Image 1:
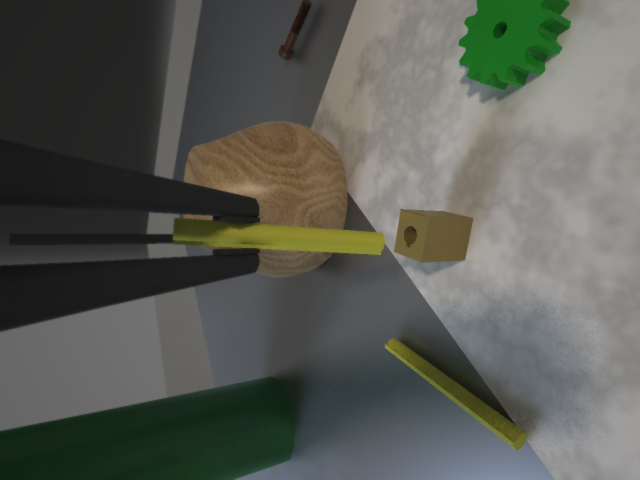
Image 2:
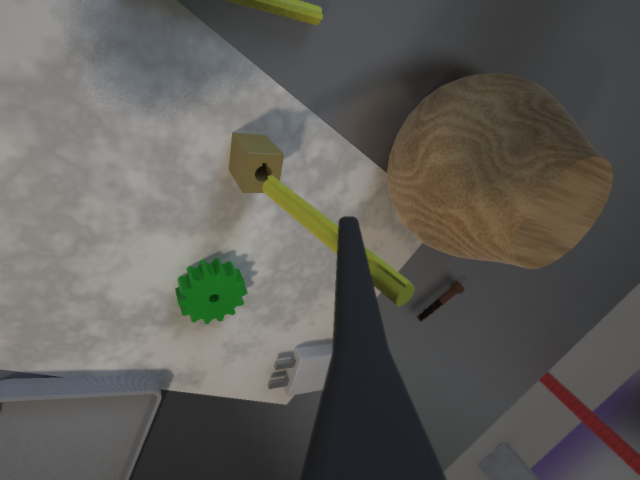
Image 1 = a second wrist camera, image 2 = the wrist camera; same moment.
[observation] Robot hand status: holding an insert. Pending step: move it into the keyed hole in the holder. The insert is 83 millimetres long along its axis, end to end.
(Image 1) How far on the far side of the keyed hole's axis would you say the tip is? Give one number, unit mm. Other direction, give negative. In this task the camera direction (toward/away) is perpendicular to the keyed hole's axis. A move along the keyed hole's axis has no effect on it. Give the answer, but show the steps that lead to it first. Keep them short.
Image 1: tip at (380, 242), keyed hole at (409, 235)
Image 2: tip at (270, 186), keyed hole at (263, 173)
Let g be the gap along the axis, d the offset away from image 1's camera, and s the offset downward in image 1
s ≈ 3.0 mm
In image 1 it looks 12.5 mm out along the axis: 0.72 g + 0.69 d - 0.01 s = 12.5
In image 2 it looks -0.9 mm across the axis (right is positive): 0.88 d + 0.48 s = -0.9
Solving: g = 20.0 mm, d = -2.7 mm
Answer: -2.7
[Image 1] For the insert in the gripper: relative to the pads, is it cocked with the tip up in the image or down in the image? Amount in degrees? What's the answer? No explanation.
4 degrees down
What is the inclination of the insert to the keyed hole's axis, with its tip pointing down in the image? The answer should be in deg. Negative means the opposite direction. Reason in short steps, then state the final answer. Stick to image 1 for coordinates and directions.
Tip at (380, 242)
50 mm back along its center line: (264, 234)
If it were straight, that would be at (272, 243)
The difference has a component of 8.7 px up in the image
At about 2.68 px/mm, that's 8.7 / 2.68 = 3.2 mm
Its rear end leans asin(3.2 / 50) = 4° that way, so its tip points down in the image
Answer: 4
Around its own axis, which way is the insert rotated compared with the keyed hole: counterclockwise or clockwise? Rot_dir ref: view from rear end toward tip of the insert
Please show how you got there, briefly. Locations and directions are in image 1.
Across its tip, its midline runs from (379, 253) to (380, 231)
Matched to the keyed hole, that would run from (378, 252) to (382, 231)
So it's rolled about 13° counterclockwise
Answer: counterclockwise
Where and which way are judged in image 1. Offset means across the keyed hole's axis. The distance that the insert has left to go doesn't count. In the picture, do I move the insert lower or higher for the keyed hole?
Move it higher in the picture.
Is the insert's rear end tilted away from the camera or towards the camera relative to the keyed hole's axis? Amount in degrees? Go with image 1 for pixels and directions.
12 degrees away
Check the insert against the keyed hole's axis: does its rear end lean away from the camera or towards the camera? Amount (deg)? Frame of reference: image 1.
12 degrees away
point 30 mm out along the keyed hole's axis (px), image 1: (357, 235)
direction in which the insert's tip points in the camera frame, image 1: [0.94, 0.06, 0.33]
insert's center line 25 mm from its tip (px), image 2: (302, 211)
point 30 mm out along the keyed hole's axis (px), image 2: (284, 200)
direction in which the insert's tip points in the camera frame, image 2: [-0.61, -0.50, 0.62]
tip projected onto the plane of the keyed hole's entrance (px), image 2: (257, 169)
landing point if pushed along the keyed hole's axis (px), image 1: (414, 241)
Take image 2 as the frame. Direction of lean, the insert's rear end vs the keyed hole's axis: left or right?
right
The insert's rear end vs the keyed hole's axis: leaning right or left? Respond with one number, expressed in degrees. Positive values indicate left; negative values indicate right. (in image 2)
-12
